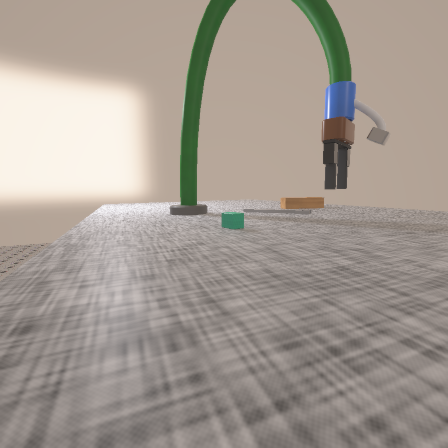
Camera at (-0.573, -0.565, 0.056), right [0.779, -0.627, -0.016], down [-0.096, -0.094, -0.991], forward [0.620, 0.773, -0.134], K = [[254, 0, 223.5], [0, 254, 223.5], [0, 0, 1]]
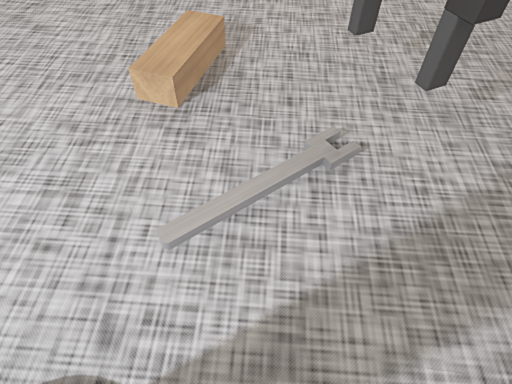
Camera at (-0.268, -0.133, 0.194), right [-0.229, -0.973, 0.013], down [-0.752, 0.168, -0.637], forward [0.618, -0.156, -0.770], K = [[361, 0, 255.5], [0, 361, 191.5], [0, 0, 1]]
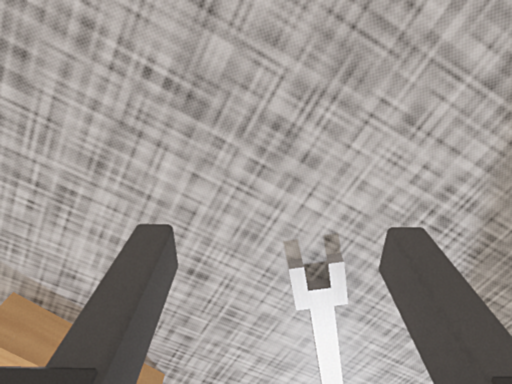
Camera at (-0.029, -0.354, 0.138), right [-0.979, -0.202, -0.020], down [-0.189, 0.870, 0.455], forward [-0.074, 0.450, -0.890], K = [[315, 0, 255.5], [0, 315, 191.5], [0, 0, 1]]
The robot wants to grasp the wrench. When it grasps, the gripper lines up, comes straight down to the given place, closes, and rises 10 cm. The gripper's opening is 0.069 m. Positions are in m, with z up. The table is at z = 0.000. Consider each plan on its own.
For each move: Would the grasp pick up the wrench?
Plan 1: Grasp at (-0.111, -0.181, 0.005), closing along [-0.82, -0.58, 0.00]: Yes.
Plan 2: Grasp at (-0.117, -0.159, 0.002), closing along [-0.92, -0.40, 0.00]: Yes.
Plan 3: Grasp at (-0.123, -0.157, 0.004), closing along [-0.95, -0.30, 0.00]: Yes.
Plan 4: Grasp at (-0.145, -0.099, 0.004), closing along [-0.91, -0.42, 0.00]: No.
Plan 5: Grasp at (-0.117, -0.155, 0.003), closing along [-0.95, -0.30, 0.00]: Yes.
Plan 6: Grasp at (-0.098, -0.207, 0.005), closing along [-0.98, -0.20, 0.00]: Yes.
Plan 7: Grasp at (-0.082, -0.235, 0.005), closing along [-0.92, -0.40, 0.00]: Yes.
